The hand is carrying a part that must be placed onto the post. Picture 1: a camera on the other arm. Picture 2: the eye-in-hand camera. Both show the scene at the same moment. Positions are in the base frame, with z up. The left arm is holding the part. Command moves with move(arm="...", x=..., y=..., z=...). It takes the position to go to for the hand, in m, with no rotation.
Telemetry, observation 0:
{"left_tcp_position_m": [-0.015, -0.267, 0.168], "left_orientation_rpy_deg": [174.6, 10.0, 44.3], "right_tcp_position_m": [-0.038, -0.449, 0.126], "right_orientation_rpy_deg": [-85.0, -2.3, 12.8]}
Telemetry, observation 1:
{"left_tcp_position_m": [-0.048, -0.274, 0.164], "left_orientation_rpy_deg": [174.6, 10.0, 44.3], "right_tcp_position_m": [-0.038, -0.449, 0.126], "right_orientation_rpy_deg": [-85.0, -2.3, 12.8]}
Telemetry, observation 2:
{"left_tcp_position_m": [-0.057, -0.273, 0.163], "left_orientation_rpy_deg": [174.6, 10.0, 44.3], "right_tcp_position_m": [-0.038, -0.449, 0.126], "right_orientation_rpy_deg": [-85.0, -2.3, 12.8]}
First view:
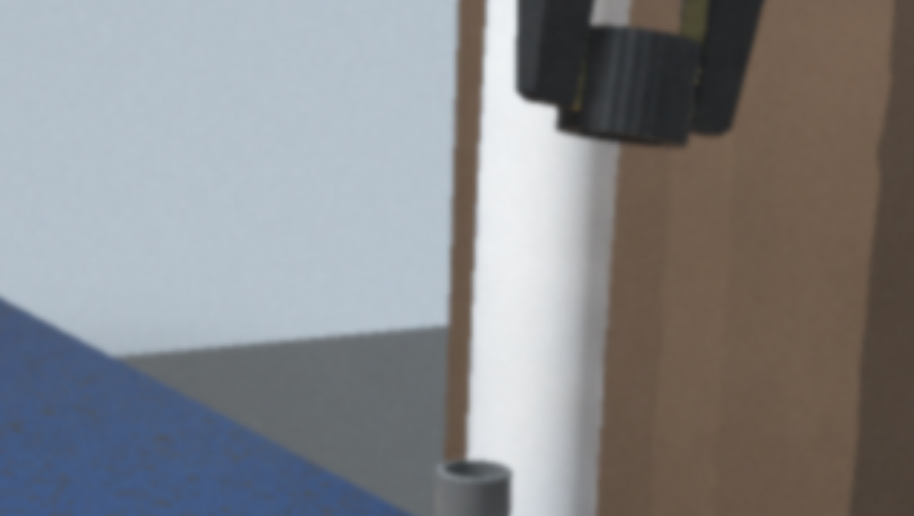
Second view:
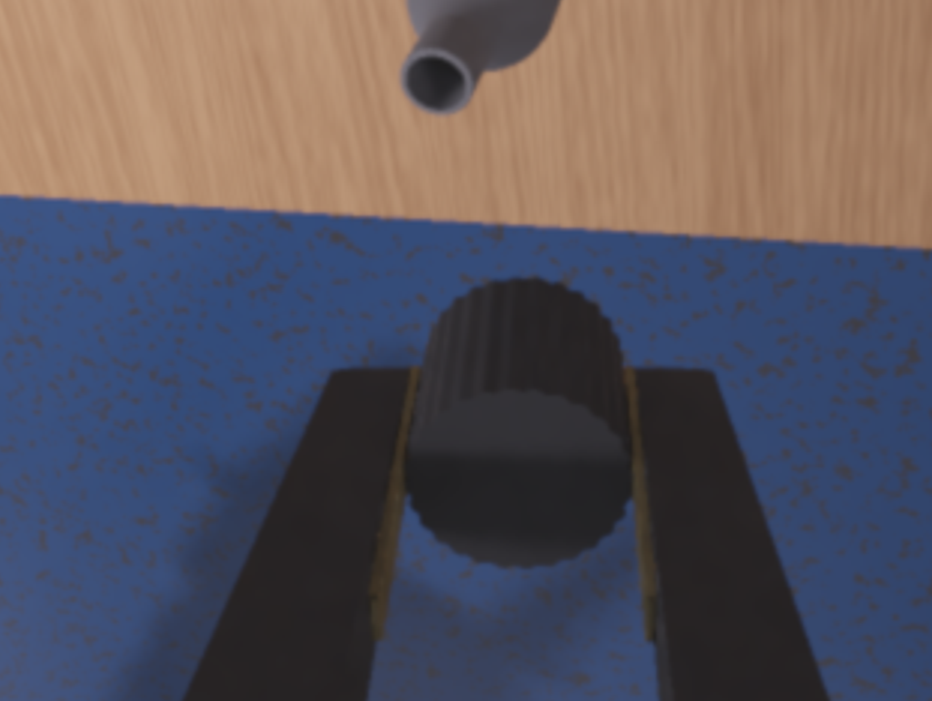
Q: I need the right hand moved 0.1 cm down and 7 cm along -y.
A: move(arm="right", x=-0.038, y=-0.519, z=0.125)
